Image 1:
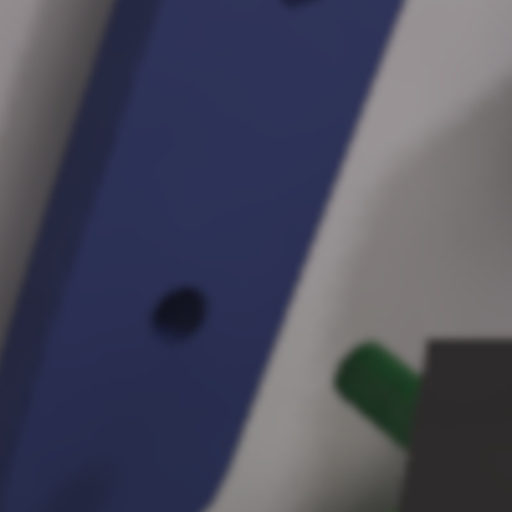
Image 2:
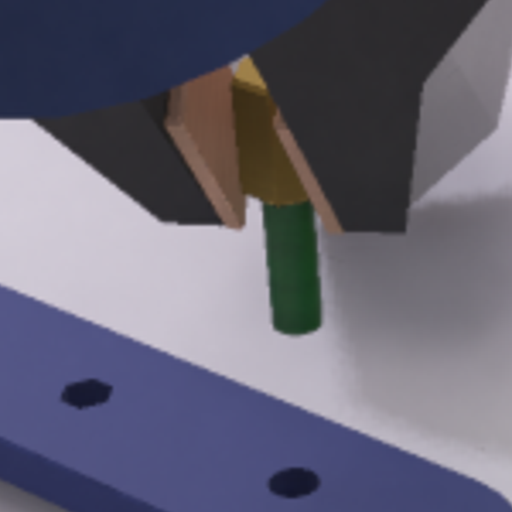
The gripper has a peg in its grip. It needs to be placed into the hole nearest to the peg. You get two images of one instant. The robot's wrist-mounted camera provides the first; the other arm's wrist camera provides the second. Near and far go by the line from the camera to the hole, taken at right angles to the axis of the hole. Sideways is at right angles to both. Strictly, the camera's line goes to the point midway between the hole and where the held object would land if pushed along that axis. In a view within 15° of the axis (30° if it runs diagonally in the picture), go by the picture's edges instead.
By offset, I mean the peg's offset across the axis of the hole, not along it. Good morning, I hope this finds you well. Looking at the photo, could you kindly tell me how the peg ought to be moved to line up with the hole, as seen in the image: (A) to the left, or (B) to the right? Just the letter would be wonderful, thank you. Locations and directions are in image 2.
A

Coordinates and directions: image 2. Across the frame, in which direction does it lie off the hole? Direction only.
right

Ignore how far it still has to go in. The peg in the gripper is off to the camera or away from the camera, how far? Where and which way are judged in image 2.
Away from the camera, 7.2 mm.

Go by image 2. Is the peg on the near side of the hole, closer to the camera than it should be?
No

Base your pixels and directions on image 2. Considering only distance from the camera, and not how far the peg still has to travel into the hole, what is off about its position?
It is too far from the camera
